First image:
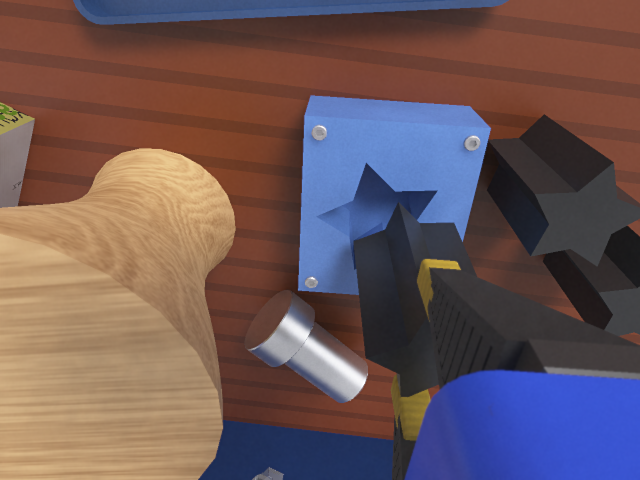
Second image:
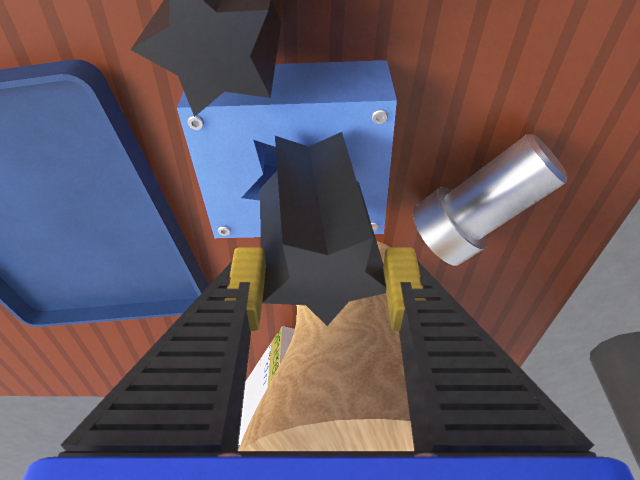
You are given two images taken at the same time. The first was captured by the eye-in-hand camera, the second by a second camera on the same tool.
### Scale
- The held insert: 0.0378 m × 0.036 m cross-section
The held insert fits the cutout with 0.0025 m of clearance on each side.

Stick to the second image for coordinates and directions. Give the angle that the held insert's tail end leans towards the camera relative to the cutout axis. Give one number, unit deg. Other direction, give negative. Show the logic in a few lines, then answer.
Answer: Leading end at (309, 172)
50 mm back along its center line: (325, 269)
If it were straight, that would be at (307, 277)
The difference has a component of 7.5 px towards the camera
At about 2.21 px/mm, that's 7.5 / 2.21 = 3.4 mm
Its tail end leans asin(3.4 / 50) = 4° that way, so its leading end points away from the camera
So: 4

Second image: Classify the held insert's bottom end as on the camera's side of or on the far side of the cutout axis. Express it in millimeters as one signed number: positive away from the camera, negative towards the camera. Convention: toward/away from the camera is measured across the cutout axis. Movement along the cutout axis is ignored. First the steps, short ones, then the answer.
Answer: The second image: leading end at (309, 172), cutout at (296, 181)
The first image: leading end at (404, 244), cutout at (379, 221)
Let g be the gap along the axis, d the offset away from the second image's camera, and s the offset to the right in the second image
s ≈ 4.7 mm
In the second image it looks -3.6 mm out along the axis: 0.63 g + 0.78 d - 0.02 s = -3.6
In the first image it looks 8.4 mm across the axis (right is positive): -0.95 d - 0.32 s = 8.4
Solving: g = 7.3 mm, d = -10.4 mm
So: -10.4

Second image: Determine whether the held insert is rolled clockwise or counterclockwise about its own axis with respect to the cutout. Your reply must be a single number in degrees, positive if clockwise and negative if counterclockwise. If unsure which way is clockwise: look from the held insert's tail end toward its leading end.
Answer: 2

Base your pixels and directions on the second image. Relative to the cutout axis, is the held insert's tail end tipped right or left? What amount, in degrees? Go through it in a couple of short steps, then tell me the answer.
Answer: Leading end at (309, 172)
50 mm back along its center line: (325, 269)
If it were straight, that would be at (307, 277)
The difference has a component of 17.5 px right
At about 3.44 px/mm, that's 17.5 / 3.44 = 5.1 mm
Its tail end leans asin(5.1 / 50) = 6° that way, so its leading end points left
So: right, 6 deg
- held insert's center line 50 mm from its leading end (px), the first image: (431, 347)
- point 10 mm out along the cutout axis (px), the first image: (381, 233)
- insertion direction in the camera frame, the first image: [0.05, -0.50, 0.86]
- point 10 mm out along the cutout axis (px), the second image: (296, 198)
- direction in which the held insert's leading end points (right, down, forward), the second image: [-0.11, -0.67, 0.73]
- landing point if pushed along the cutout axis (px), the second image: (309, 160)
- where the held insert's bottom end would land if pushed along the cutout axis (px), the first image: (402, 235)

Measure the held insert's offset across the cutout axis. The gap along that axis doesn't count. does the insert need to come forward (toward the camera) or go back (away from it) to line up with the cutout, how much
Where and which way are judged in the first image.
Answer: forward, 8.2 mm

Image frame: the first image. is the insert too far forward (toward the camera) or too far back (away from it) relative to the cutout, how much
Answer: too far back, 8.2 mm

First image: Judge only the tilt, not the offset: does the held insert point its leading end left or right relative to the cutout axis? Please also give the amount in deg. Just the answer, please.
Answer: left, 2 deg
